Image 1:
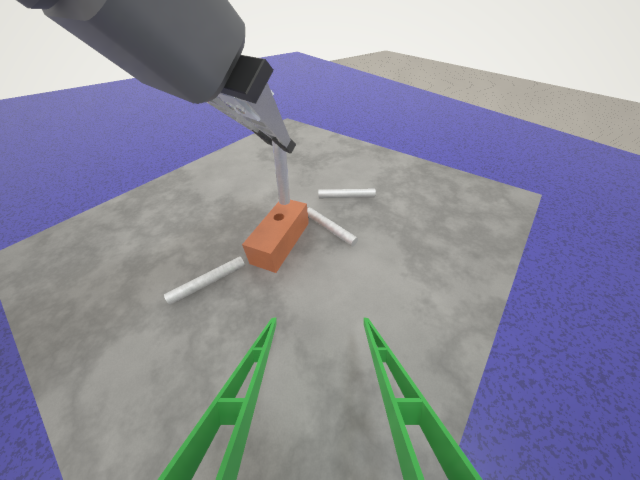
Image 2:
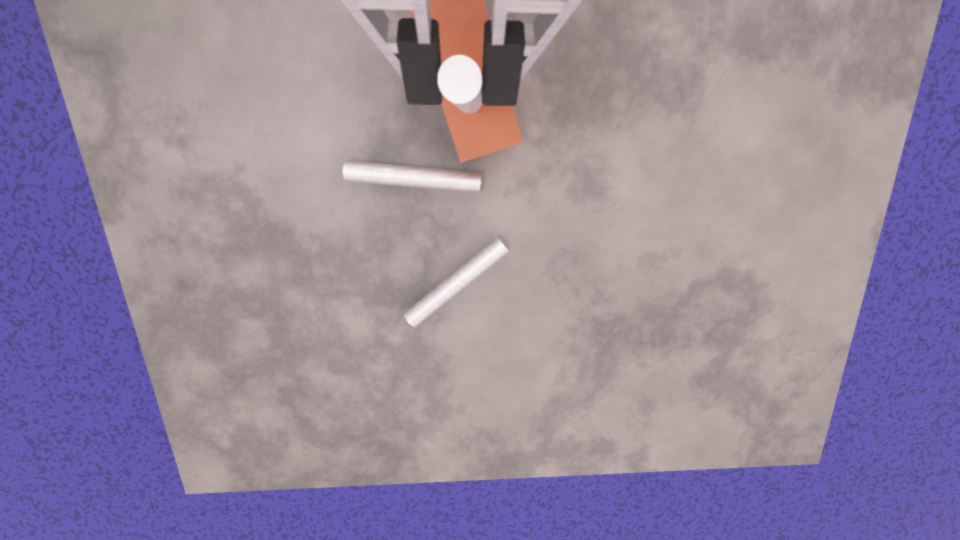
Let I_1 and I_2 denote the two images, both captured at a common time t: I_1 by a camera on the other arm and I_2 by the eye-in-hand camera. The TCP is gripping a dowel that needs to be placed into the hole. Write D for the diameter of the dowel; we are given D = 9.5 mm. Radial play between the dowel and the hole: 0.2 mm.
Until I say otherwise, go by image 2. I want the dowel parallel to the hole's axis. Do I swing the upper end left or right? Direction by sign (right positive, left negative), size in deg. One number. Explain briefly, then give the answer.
Tip at (469, 99)
50 mm back along its center line: (462, 85)
If it were straight, that would be at (470, 75)
The difference has a component of 7.7 px left
At about 4.11 px/mm, that's 7.7 / 4.11 = 1.9 mm
Its upper end leans asin(1.9 / 50) = 2° that way, so its tip points right
Answer: 2
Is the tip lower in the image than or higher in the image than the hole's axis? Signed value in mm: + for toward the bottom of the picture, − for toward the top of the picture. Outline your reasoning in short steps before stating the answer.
Tip at (469, 99), hole at (476, 84)
Gap along the axis ≈ 14.4 mm
Pushed straight in, it lands at (469, 103)
Its miss has a component of 19.3 px toward the bottom of the picture
Scale that way ≈ 2.75 px/mm
Offset = 19.3 / 2.75 = 7.0 mm
Answer: 7.0
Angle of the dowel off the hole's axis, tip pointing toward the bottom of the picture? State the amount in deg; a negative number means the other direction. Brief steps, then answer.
Tip at (469, 99)
50 mm back along its center line: (462, 85)
If it were straight, that would be at (470, 75)
The difference has a component of 9.9 px toward the bottom of the picture
At about 4.49 px/mm, that's 9.9 / 4.49 = 2.2 mm
Its upper end leans asin(2.2 / 50) = 3° that way, so its tip points toward the top of the picture
Answer: -3
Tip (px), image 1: (284, 201)
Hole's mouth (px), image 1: (278, 217)
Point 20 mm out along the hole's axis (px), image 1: (275, 198)
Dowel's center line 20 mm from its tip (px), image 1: (282, 181)
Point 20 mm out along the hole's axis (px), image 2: (477, 75)
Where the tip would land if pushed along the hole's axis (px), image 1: (286, 214)
